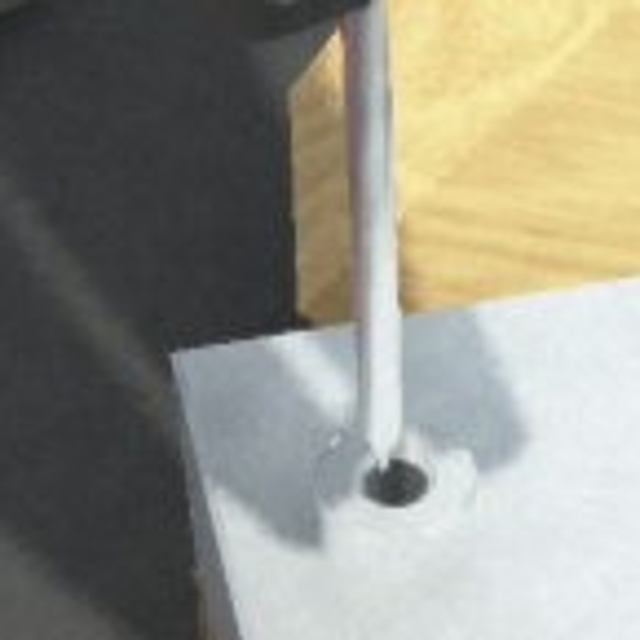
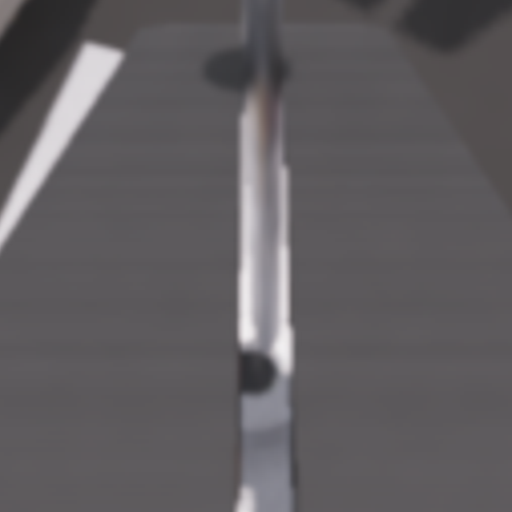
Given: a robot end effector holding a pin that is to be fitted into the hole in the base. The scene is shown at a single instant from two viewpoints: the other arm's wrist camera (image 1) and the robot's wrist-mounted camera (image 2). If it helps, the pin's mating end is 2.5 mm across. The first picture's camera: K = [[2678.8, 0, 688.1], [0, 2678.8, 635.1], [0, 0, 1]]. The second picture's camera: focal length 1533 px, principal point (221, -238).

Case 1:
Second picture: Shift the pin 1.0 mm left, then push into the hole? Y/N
Yes. It's already straight, so go ahead.
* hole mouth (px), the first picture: (395, 476)
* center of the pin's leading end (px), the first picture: (382, 469)
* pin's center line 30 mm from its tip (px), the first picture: (366, 72)
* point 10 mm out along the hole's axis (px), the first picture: (390, 360)
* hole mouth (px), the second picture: (254, 367)
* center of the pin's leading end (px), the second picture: (266, 355)
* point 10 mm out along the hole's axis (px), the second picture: (253, 310)
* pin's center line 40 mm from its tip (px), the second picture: (262, 74)
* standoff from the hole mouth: 1.6 mm
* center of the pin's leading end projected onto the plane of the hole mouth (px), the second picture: (266, 363)
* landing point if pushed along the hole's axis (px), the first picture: (383, 486)

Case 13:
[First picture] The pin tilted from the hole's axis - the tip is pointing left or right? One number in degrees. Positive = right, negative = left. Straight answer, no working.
0

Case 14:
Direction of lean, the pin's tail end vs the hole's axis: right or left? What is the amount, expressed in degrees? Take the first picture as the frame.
0 degrees

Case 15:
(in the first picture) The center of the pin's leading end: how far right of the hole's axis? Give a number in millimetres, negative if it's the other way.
-0.8

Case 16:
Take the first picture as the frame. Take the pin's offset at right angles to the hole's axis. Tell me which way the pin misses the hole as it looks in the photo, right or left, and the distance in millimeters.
Left, 0.8 millimeters

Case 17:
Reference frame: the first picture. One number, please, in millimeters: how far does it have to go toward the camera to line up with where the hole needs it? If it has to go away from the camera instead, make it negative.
-0.8 mm

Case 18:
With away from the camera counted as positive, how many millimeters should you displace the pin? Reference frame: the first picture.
0.8 mm
